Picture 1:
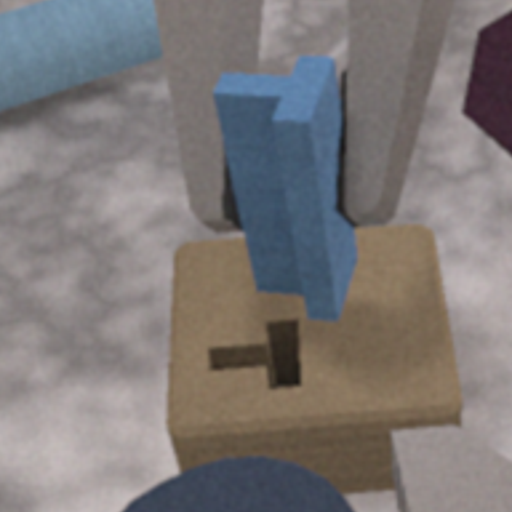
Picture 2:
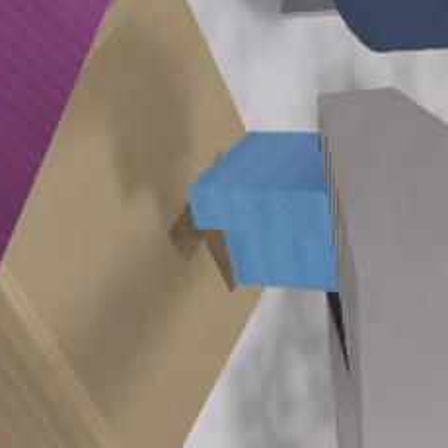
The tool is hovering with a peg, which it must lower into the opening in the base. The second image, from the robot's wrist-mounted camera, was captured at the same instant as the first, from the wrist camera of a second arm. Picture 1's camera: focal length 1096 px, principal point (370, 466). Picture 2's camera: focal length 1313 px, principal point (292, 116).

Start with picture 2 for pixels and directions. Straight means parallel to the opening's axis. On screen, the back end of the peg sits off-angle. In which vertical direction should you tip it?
Up
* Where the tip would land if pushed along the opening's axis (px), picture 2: (168, 215)
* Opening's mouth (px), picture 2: (218, 236)
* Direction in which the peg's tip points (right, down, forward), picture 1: [0.08, 0.61, 0.79]
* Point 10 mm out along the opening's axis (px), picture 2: (299, 237)
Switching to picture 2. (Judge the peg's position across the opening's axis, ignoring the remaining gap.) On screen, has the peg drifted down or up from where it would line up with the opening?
Up
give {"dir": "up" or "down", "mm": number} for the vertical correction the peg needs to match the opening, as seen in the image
{"dir": "down", "mm": 2.0}
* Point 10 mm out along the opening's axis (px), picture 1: (245, 305)
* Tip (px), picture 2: (232, 216)
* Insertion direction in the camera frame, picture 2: [-0.87, 0.03, 0.49]
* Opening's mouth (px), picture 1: (253, 355)
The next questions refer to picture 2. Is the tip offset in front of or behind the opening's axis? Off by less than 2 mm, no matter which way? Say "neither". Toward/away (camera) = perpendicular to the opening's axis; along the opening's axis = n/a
In front
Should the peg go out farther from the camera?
Yes
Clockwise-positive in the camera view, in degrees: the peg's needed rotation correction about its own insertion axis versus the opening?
-16°
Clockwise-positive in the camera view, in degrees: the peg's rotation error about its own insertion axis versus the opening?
16°
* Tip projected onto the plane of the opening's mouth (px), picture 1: (308, 324)
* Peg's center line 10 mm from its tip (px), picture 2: (322, 221)
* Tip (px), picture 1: (304, 285)
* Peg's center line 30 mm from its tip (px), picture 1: (272, 101)
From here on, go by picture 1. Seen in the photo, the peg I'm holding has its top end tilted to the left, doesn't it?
Yes
